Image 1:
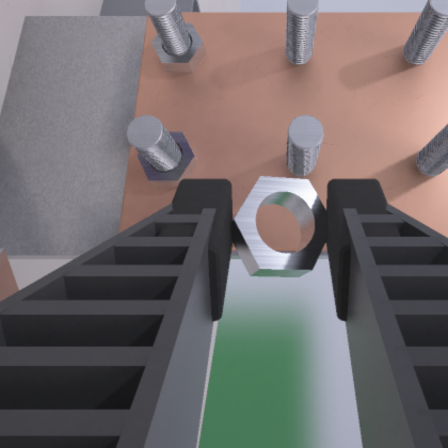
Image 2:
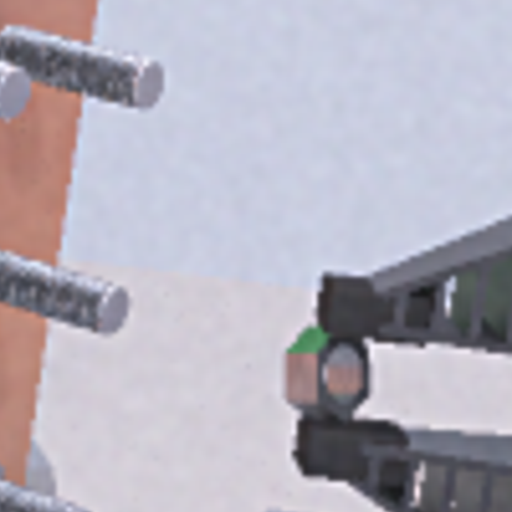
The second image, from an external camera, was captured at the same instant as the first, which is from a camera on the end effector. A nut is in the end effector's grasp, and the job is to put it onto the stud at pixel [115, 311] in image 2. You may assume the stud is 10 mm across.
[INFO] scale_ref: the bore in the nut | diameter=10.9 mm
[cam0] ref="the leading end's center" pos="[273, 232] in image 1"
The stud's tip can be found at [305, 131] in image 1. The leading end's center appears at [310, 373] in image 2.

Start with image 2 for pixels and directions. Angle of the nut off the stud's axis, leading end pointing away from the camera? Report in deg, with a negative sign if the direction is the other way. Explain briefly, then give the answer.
Leading end at [310, 373]
10 mm back along its center line: [350, 373]
If it were straight, that would be at [353, 386]
The difference has a component of 4.8 px nearer to the camera
At about 2.58 px/mm, that's 4.8 / 2.58 = 1.9 mm
Its back end leans asin(1.9 / 10) = 11° that way, so its leading end points further from the camera
Answer: 11
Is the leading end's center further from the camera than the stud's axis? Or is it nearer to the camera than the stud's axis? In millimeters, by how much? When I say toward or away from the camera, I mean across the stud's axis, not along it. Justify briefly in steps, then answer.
Image 2: leading end at [310, 373], stud at [115, 311]
Image 1: leading end at [273, 232], stud at [305, 131]
Let g be the gap along the axis, d the offset away from image 2's camera, and s the offset downward in image 2
s ≈ 0.5 mm
In image 2 it looks 39.4 mm out along the axis: 0.83 g + 0.56 d = 39.4
In image 1 it looks -20.1 mm out along the axis: 0.3 g - 0.95 d + 0.08 s = -20.1
Solving: g = 27.3 mm, d = 29.8 mm
Answer: Further, 29.8 mm
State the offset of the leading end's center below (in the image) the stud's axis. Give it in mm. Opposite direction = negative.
0.5
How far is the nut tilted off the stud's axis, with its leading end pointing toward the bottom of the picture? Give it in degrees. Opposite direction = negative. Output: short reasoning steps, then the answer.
Leading end at [310, 373]
10 mm back along its center line: [350, 373]
If it were straight, that would be at [353, 386]
The difference has a component of 11.5 px toward the top of the picture
At about 5.29 px/mm, that's 11.5 / 5.29 = 2.2 mm
Its back end leans asin(2.2 / 10) = 13° that way, so its leading end points toward the bottom of the picture
Answer: 13
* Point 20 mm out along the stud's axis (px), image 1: [310, 105]
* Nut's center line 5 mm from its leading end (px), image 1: [280, 226]
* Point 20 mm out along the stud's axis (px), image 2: [200, 337]
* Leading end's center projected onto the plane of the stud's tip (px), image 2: [195, 338]
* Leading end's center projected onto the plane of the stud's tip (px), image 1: [274, 244]
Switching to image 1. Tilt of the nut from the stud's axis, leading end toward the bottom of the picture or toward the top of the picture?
Down
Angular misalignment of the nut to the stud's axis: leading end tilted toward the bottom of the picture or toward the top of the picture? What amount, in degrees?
Down, 7 degrees
